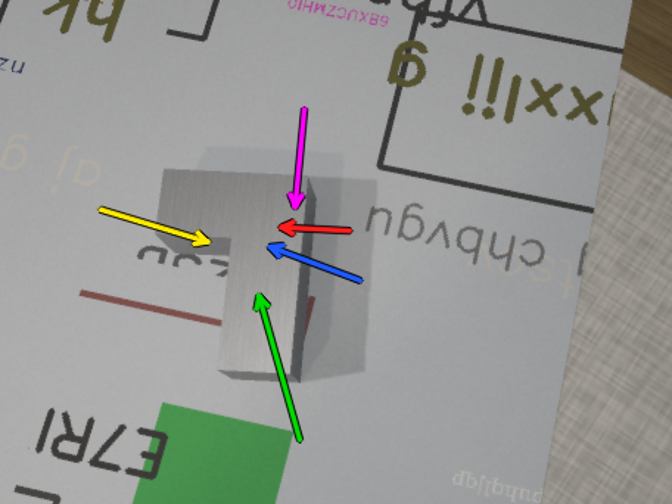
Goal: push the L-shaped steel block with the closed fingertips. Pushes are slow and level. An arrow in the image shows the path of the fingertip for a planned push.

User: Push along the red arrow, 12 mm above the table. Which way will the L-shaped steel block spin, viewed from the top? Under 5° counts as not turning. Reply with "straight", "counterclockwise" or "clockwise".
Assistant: counterclockwise
